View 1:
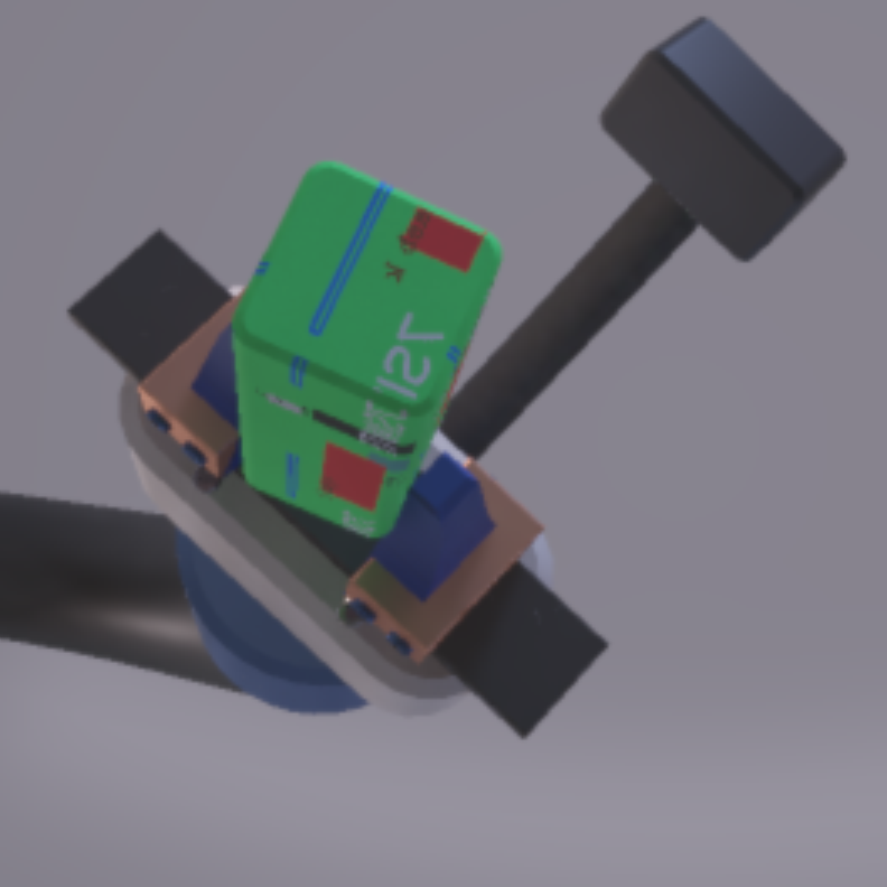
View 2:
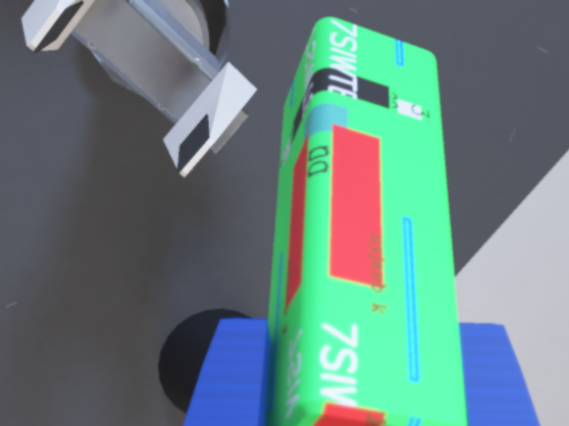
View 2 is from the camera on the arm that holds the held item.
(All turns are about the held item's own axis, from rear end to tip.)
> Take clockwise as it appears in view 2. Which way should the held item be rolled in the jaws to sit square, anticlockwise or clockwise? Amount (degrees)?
20 degrees anticlockwise

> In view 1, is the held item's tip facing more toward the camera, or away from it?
toward

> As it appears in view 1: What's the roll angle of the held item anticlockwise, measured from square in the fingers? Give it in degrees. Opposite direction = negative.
20

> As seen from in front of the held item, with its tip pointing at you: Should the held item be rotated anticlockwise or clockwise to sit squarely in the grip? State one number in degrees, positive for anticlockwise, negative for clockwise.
-20
